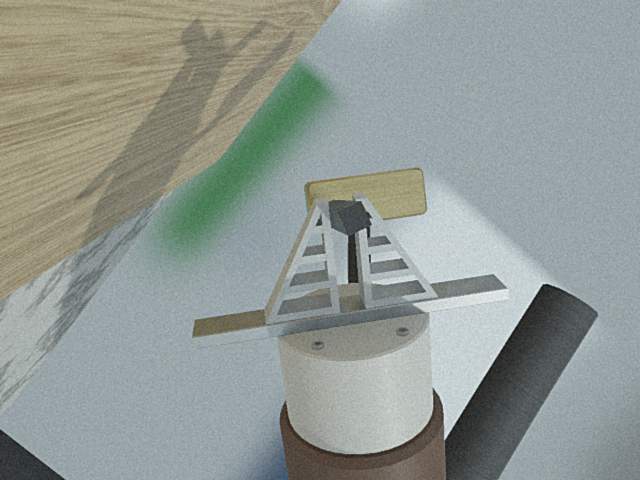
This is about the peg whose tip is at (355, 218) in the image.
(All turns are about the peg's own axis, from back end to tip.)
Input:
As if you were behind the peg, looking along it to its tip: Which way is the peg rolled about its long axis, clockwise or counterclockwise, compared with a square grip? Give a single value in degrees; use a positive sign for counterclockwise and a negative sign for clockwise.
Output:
-17.2

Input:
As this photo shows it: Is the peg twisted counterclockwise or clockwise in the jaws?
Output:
counterclockwise
